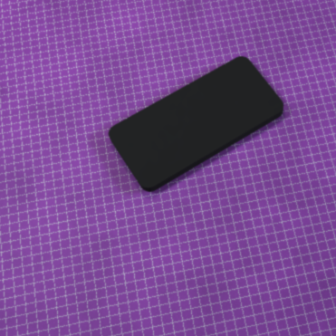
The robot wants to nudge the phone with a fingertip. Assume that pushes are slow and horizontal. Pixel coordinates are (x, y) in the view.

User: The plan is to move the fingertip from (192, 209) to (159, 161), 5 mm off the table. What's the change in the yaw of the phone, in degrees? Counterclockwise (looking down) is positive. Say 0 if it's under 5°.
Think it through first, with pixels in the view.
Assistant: In the view, it goes mostly up.
The center of mass is at (197, 121).
The push's line passes left of the center of mass.
Pushing up, left of the center of mass, turns it clockwise.
Answer: -19
